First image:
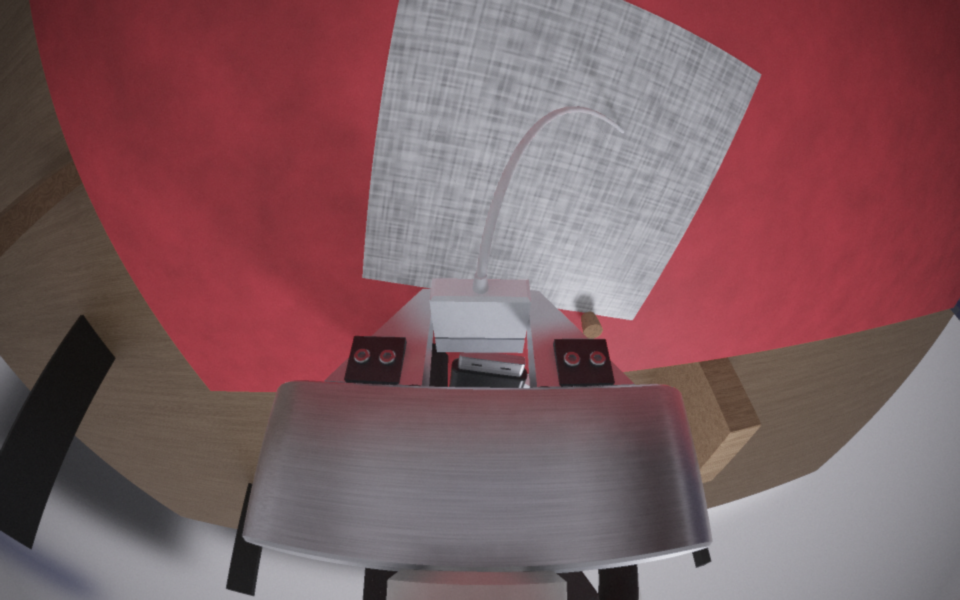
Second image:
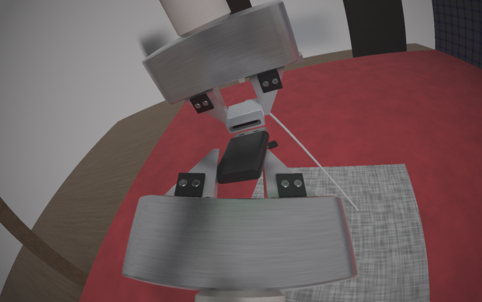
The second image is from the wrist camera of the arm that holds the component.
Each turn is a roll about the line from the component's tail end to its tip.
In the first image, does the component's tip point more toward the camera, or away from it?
toward
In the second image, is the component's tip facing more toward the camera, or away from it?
away
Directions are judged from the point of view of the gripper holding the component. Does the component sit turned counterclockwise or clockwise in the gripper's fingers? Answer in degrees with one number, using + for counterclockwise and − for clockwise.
25
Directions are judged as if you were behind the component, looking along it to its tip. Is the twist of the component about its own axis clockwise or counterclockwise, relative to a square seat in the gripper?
counterclockwise
